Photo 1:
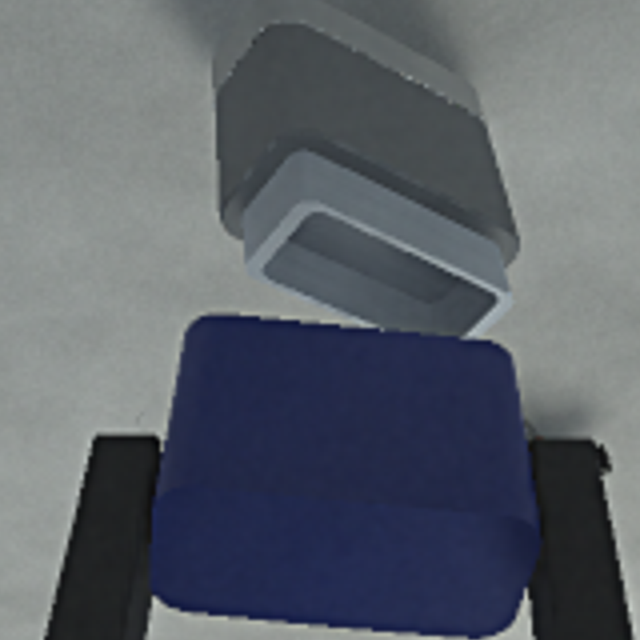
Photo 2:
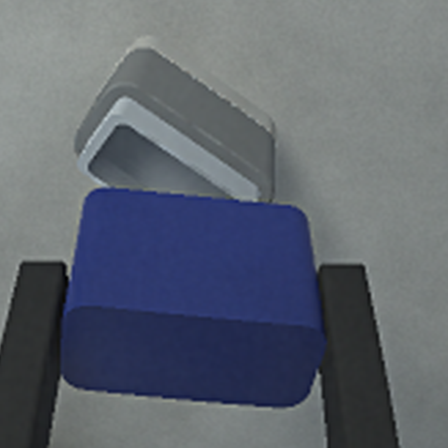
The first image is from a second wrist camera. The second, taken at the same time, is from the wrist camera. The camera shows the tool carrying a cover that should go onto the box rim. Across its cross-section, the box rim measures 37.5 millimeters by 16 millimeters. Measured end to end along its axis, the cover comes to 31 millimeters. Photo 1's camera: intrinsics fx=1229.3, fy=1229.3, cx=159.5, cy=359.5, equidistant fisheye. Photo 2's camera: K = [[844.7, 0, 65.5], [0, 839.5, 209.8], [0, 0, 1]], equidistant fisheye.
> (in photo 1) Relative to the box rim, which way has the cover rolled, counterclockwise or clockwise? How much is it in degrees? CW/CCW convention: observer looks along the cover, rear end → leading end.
28° counterclockwise
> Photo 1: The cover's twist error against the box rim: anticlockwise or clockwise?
The twist error is anticlockwise.
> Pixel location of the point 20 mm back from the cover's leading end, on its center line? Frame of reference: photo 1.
(343,498)
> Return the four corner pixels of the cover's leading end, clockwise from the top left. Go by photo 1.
(185,308), (520,342), (489,462), (178,432)
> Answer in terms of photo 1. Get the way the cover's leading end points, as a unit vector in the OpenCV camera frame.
[0.12, -0.61, 0.78]
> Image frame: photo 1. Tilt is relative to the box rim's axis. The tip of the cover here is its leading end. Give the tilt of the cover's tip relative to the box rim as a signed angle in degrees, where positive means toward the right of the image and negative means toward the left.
+4°
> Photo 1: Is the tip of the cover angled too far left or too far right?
Too far right
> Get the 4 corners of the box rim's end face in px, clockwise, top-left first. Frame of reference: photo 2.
(113,110), (262,212), (217,264), (72,166)
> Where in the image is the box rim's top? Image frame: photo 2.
(167,189)
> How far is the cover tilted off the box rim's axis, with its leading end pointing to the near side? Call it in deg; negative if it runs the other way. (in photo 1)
-11
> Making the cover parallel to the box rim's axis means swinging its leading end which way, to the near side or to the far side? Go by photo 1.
near side
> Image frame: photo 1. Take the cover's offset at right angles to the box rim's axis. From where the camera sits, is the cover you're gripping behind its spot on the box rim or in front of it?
In front
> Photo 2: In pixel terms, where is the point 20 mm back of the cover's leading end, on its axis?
(191,312)
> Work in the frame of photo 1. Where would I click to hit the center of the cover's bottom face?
(344,389)
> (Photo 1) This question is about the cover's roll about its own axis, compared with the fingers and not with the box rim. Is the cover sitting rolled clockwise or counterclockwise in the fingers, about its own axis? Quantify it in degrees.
7° clockwise
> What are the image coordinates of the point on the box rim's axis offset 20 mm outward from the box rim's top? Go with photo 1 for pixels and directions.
(400,396)
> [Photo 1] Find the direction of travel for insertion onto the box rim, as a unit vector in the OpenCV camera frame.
[0.01, -0.74, 0.67]
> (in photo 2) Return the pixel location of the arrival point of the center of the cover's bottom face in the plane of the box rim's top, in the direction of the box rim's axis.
(201,194)
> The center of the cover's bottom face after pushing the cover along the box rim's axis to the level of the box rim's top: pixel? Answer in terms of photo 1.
(332,285)
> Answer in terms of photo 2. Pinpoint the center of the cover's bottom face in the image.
(192,238)
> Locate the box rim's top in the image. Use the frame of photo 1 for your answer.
(383,286)
